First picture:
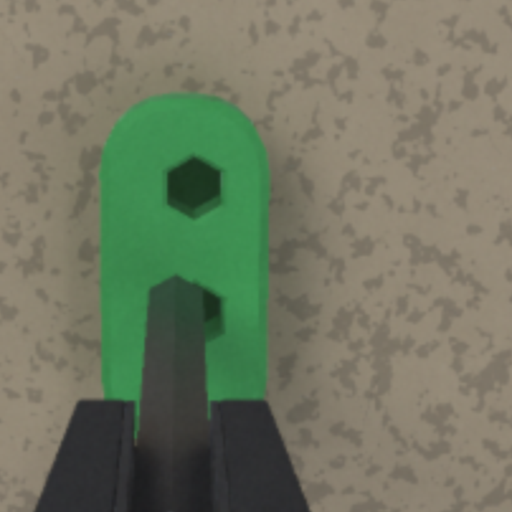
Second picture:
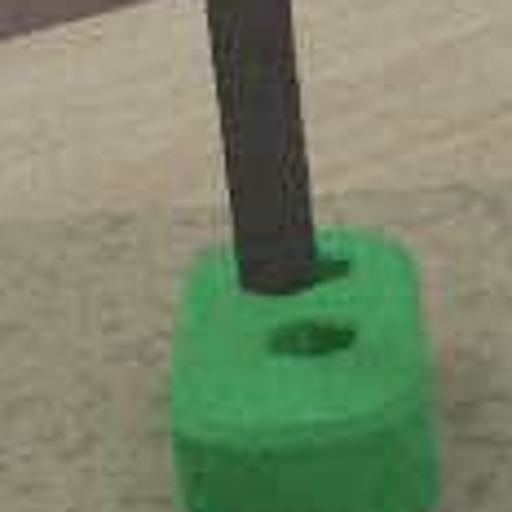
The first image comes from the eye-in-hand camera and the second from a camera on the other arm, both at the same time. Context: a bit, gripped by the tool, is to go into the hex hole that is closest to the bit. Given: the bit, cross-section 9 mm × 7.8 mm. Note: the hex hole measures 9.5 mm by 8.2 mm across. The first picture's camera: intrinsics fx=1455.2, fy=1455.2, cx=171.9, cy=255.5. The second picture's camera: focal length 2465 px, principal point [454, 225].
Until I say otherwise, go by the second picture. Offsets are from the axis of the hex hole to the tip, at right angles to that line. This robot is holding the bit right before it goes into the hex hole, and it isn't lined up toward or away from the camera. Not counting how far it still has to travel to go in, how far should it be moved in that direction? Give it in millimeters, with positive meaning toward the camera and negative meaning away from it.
+3.1 mm
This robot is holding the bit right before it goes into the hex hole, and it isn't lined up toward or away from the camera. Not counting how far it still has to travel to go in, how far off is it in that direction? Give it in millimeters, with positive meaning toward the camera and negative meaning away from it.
-3.1 mm
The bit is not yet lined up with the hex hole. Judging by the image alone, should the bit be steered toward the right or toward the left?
Toward the right
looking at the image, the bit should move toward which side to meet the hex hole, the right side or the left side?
the right side
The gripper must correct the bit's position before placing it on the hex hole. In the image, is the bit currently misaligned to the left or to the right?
To the left
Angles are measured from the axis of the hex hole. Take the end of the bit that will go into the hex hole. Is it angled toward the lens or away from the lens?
Away from the lens
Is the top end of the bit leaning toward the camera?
Yes
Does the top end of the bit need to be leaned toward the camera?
No
